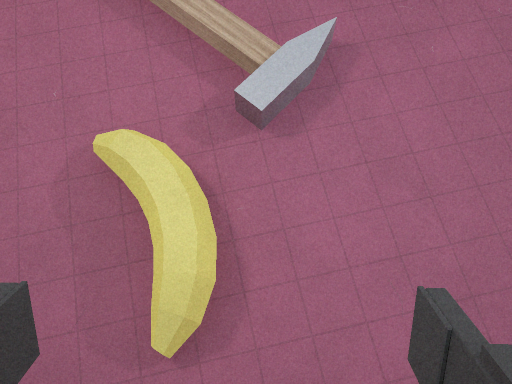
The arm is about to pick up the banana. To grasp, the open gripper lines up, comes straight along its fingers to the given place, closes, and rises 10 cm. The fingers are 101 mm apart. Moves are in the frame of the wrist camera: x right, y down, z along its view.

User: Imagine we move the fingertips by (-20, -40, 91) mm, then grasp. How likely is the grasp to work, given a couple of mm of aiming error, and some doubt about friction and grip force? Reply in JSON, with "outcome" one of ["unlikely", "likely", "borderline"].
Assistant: {"outcome": "borderline"}

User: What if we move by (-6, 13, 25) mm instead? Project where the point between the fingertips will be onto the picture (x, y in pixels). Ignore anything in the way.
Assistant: (211, 335)

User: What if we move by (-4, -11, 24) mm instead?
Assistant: (215, 264)

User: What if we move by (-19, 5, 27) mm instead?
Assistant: (171, 311)

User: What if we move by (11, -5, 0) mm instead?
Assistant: (264, 300)

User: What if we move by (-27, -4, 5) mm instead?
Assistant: (125, 300)

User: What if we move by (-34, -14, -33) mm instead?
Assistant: (28, 298)
